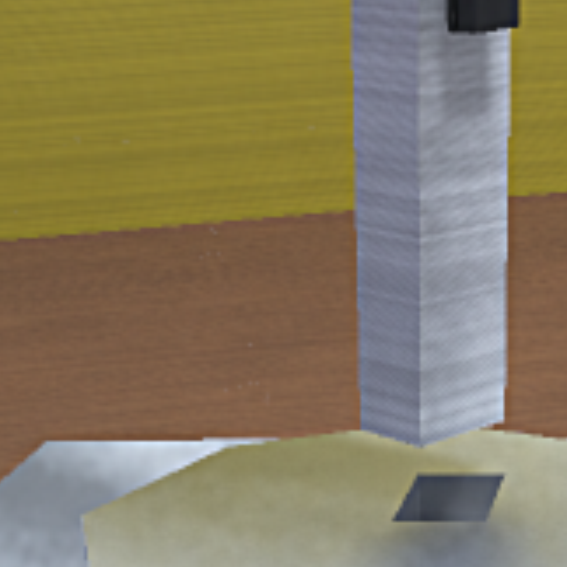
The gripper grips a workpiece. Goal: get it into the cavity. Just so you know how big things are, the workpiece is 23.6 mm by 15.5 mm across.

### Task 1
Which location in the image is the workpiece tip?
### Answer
(433, 425)
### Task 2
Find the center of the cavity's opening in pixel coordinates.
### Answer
(450, 496)
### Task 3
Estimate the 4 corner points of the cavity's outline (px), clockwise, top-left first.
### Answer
(417, 474), (505, 474), (485, 521), (392, 521)
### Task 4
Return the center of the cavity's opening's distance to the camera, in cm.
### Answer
33.8 cm
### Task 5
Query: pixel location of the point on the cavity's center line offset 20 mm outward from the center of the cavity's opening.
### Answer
(442, 394)
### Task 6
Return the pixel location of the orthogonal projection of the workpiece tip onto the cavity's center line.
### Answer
(446, 440)
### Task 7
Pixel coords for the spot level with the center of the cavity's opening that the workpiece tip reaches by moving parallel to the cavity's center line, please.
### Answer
(437, 480)
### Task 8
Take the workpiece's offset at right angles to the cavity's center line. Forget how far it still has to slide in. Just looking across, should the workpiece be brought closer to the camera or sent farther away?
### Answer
closer
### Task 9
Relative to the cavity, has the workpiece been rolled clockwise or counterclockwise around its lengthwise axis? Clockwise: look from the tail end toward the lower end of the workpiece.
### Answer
clockwise
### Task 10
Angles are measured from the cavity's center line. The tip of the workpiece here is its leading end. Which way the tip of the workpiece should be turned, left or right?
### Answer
It should be turned to the right.
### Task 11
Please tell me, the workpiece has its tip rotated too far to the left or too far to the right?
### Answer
Too far to the left.
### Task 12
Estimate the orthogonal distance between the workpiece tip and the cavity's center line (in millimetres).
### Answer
10.1 mm
